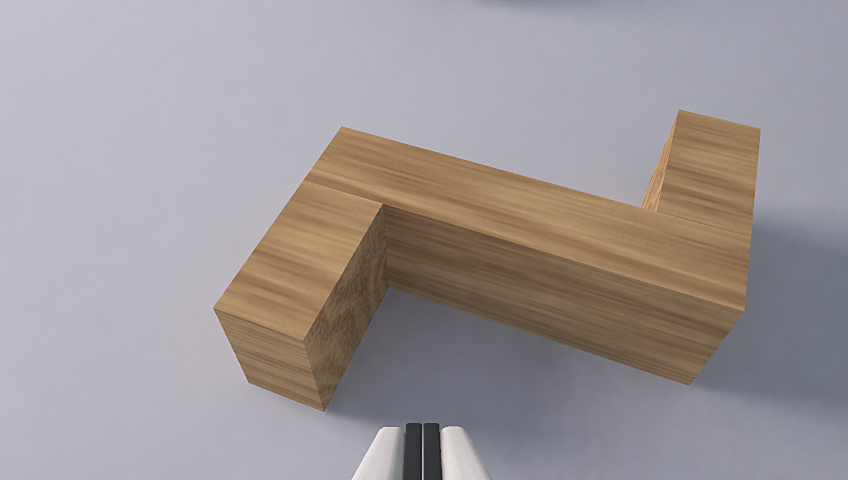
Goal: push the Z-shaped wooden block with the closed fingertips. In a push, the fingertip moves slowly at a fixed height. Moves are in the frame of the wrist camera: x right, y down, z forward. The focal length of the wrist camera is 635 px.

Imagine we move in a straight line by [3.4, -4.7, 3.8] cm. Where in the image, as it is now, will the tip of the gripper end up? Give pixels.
[582, 180]

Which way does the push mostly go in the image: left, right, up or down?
up

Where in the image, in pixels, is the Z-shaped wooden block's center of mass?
[510, 252]

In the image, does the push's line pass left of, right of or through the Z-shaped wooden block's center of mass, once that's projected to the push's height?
Right of it

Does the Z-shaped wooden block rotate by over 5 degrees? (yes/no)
yes

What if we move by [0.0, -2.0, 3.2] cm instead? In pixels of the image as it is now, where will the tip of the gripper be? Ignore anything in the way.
[422, 309]
